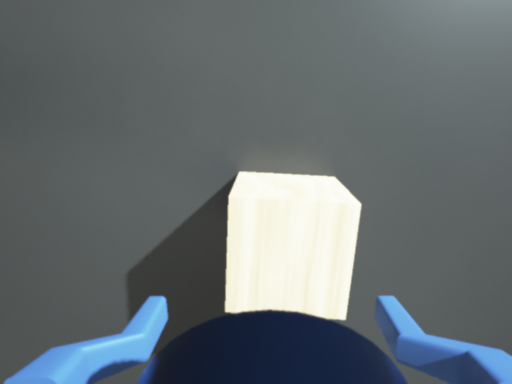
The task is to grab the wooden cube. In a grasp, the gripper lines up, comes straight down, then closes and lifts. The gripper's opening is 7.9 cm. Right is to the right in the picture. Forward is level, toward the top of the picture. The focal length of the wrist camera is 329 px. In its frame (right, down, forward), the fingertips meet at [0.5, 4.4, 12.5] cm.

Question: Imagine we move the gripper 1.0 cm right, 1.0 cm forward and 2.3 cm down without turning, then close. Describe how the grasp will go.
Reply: The fingers miss it, and close on air.

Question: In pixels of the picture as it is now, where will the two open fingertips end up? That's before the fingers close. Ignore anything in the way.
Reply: [202, 260] and [383, 258]

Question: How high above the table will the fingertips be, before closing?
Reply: 6.6 cm
